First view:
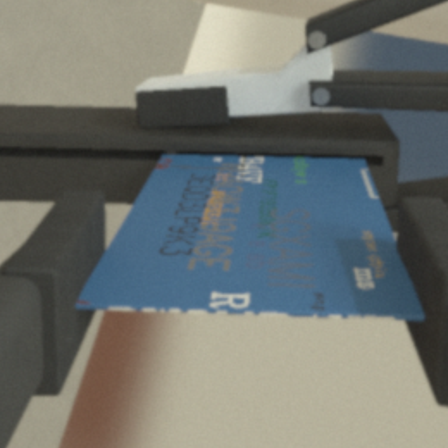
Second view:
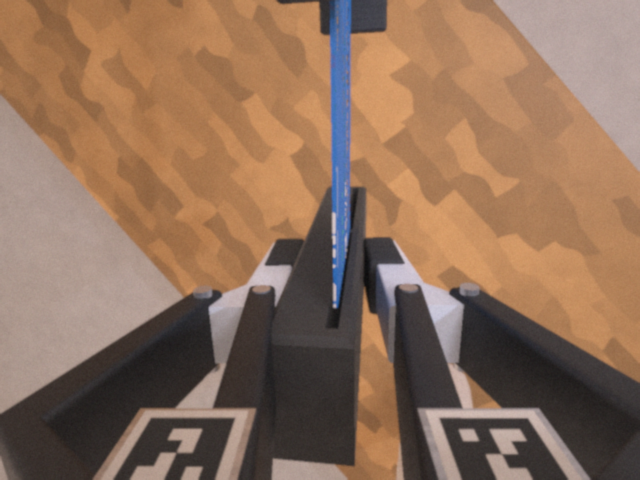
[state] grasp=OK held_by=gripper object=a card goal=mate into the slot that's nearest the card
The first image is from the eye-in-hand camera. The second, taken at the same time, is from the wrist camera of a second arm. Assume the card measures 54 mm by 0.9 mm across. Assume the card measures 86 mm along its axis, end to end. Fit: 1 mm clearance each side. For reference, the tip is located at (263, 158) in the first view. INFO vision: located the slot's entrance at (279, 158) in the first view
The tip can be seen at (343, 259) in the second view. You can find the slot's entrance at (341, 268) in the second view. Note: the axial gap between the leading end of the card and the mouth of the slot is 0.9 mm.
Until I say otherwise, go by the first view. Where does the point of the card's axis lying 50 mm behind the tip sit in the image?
(255, 226)
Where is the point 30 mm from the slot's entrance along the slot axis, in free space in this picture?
(281, 195)
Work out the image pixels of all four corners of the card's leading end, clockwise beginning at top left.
(168, 154), (359, 159), (358, 162), (168, 157)
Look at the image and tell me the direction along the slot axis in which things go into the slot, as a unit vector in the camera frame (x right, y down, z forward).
[0.03, -0.17, 0.99]
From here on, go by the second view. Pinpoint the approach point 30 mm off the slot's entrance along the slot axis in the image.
(339, 161)
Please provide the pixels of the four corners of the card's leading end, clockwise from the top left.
(347, 229), (349, 229), (338, 305), (334, 305)
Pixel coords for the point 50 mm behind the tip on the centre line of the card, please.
(343, 71)
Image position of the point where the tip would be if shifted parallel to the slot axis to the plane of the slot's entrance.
(343, 261)
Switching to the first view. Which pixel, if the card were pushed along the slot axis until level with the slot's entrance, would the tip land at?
(263, 157)
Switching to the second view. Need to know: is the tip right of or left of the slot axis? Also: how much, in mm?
Right, 0.5 mm
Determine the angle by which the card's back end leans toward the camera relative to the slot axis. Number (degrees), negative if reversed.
-1
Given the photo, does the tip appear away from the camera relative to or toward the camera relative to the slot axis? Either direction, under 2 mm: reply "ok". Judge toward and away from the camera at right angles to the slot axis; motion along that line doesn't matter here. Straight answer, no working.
Away
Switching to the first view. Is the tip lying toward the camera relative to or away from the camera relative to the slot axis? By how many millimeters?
Toward, 0.4 mm
